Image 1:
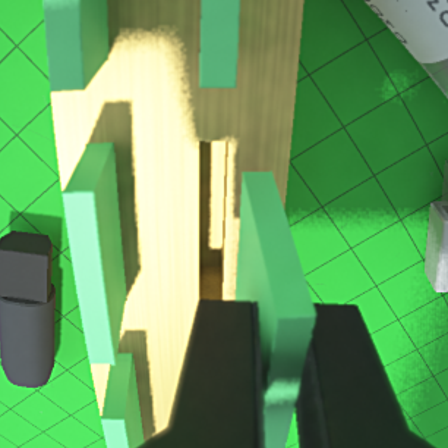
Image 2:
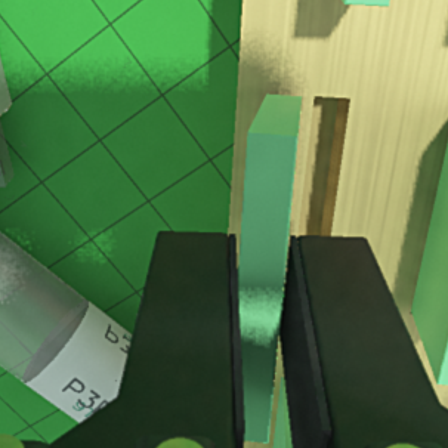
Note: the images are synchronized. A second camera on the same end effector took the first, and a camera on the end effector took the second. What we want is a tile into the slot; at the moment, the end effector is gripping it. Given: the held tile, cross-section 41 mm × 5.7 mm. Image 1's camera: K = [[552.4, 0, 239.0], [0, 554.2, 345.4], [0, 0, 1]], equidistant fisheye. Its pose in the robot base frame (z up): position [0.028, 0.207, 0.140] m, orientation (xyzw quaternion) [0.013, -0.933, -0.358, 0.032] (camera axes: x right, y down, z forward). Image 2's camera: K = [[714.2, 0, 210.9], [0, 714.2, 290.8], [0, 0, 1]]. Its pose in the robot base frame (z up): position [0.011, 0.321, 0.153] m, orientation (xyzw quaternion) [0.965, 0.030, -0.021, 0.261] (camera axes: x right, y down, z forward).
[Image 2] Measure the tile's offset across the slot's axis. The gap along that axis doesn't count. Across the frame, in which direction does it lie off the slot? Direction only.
left
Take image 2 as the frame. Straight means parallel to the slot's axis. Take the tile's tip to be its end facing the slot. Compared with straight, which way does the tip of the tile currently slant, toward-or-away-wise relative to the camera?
Away from the camera
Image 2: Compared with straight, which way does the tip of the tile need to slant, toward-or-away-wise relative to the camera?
Toward the camera
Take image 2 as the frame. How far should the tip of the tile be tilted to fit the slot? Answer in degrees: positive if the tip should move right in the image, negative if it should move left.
-3°
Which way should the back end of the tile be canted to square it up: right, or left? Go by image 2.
It should be canted right.
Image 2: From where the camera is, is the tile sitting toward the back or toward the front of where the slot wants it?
front
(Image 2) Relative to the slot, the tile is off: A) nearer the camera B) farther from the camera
A
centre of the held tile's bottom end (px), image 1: [250, 251]
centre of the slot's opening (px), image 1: [211, 227]
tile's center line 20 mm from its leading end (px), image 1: [265, 320]
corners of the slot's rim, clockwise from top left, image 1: [198, 141], [228, 141], [223, 300], [198, 300]
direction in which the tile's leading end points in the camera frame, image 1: [-0.12, -0.76, 0.63]
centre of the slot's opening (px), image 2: [317, 210]
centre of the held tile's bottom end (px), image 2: [273, 217]
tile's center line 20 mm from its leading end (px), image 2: [267, 254]
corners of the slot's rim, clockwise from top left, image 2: [314, 96], [350, 98], [320, 307], [289, 305]
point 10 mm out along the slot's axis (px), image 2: [321, 234]
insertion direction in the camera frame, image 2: [0.06, -0.50, 0.86]
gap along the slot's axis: 7.6 mm
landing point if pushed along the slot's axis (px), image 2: [273, 199]
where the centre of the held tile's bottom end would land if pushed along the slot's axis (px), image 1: [248, 233]
